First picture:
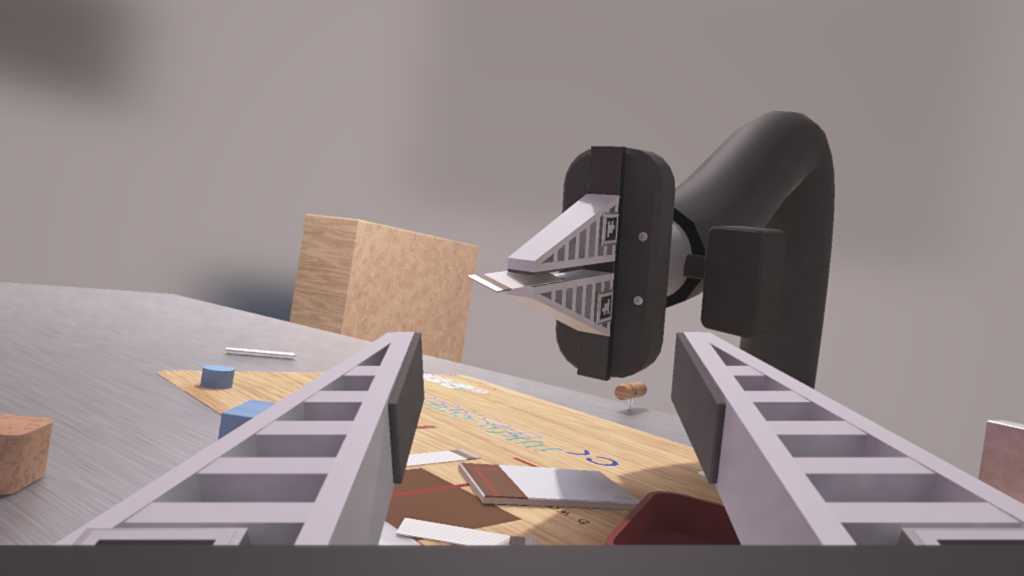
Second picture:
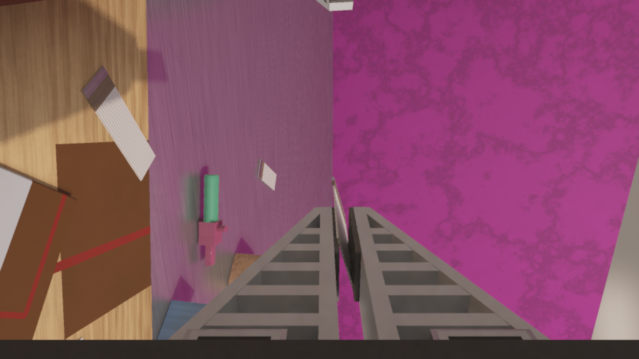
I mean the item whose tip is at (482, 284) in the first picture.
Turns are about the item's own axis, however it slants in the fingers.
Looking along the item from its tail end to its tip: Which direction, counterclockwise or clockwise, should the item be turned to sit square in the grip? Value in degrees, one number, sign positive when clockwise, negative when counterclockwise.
16

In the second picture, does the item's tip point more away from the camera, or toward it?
Away

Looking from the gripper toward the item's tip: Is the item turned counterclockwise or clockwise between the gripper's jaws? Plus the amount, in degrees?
16 degrees counterclockwise
